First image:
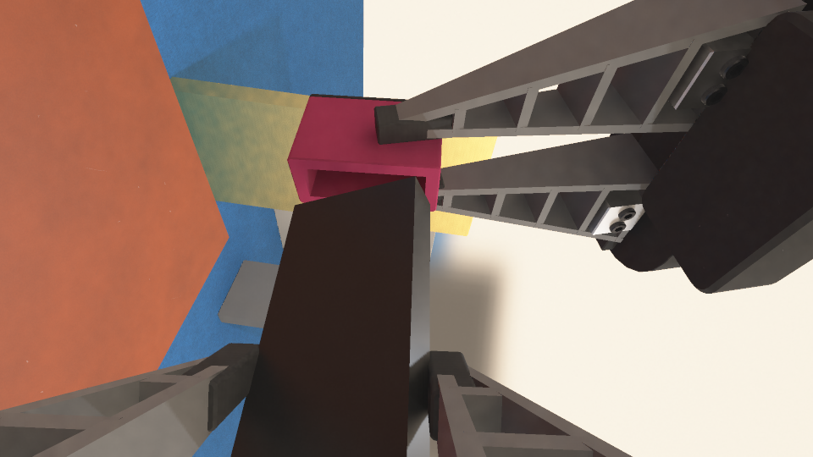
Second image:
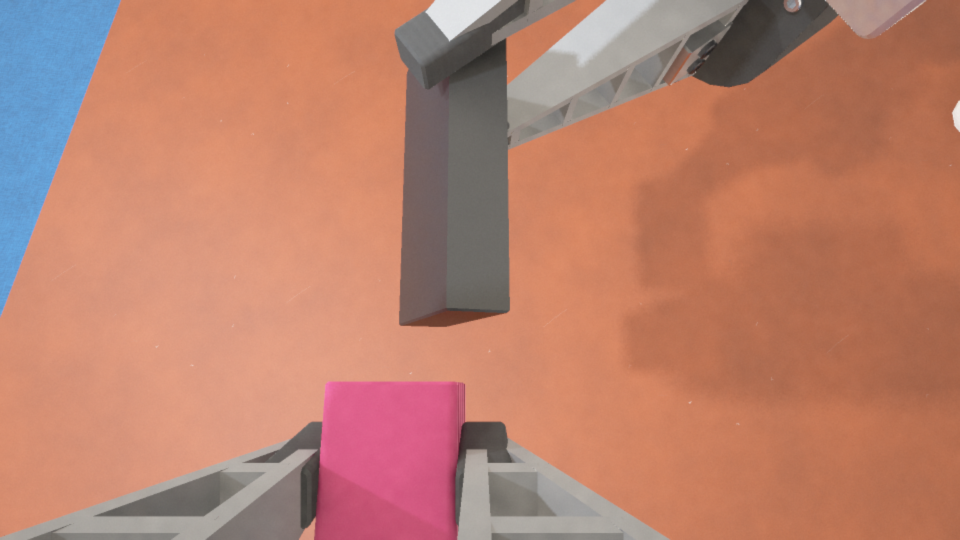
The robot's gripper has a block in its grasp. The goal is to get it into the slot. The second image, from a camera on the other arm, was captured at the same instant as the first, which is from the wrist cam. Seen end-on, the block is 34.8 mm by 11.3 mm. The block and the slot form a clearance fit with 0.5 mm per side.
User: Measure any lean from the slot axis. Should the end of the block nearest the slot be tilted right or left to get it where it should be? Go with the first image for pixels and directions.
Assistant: right
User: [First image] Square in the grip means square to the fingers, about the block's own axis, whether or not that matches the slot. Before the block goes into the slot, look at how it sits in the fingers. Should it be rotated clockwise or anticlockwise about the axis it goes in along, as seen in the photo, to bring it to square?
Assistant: It should be rotated clockwise.
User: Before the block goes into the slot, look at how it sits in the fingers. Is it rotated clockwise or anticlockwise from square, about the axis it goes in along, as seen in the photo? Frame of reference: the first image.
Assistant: It's rotated anticlockwise from square.
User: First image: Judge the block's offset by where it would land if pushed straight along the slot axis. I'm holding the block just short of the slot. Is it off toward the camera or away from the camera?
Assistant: It's off toward the camera.
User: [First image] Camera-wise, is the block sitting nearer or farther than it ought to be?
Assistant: nearer
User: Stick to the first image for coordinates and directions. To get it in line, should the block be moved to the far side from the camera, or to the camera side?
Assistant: To the far side from the camera, 6.9 mm.
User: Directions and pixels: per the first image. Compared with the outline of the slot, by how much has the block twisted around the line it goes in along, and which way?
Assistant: Anticlockwise, 22°.
